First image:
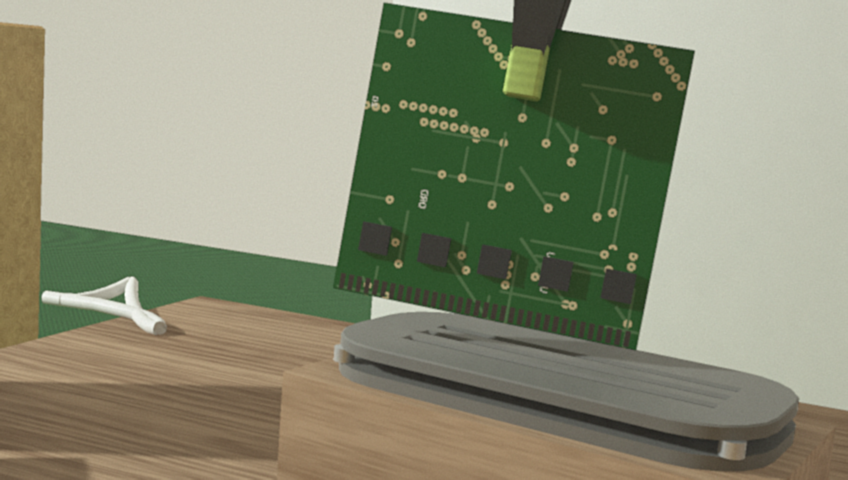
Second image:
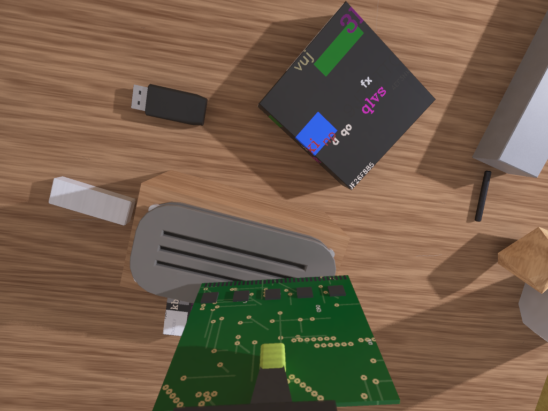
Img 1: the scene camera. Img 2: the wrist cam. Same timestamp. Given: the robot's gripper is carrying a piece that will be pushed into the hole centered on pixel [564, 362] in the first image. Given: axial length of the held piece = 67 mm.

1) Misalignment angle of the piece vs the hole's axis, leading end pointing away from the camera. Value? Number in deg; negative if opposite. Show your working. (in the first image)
If it were straight, the piece would be seen about 78° from end-on
It's seen about 83° from end-on
Its tail end leans 83 - 78 = 5° away from the camera, so its leading end points towards the camera
So: -5
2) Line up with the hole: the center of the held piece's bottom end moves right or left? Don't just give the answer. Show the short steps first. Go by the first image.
Leading end at [481, 318], hole at [564, 362]
Gap along the axis ≈ 5.9 mm
Pushed straight in, it lands at [478, 343]
Its miss has a component of 86.9 px left
Scale that way ≈ 4.51 px/mm
Offset = 86.9 / 4.51 = 19.3 mm
So: right
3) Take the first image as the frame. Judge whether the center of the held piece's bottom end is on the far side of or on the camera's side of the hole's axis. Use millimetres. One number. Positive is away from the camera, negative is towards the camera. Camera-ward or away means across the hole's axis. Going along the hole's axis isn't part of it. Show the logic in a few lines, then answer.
The first image: leading end at [481, 318], hole at [564, 362]
The second image: leading end at [274, 280], hole at [232, 265]
Let g be the gap along the axis, d the offset away from the first image's camera, and s the offset to the right in the first image
s ≈ -19.3 mm
In the first image it looks 7.7 mm out along the axis: 0.97 g + 0.25 d + 0.01 s = 7.7
In the second image it looks 4.7 mm out along the axis: 0.39 g + 0.87 d + 0.28 s = 4.7
Solving: g = 5.8 mm, d = 9.0 mm
So: 9.0
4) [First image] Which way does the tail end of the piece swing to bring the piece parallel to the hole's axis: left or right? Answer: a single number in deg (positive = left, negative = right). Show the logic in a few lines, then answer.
Leading end at [481, 318]
50 mm back along its center line: [521, 100]
If it were straight, that would be at [499, 96]
The difference has a component of 21.5 px right
At about 4.51 px/mm, that's 21.5 / 4.51 = 4.8 mm
Its tail end leans asin(4.8 / 50) = 6° that way, so its leading end points left
So: 6
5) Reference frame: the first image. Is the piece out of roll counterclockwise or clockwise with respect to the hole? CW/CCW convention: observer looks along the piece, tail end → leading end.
counterclockwise
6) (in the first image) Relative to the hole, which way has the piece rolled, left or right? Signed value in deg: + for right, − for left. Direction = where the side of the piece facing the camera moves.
20
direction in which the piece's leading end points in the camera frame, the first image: [-0.18, 0.98, 0.06]
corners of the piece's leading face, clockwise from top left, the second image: [204, 282], [345, 274], [345, 277], [205, 285]
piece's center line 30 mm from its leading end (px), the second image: [274, 321]
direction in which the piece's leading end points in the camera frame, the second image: [0.00, -0.32, 0.95]
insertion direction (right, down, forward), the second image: [-0.08, -0.21, 0.97]
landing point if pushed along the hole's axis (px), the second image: [273, 275]
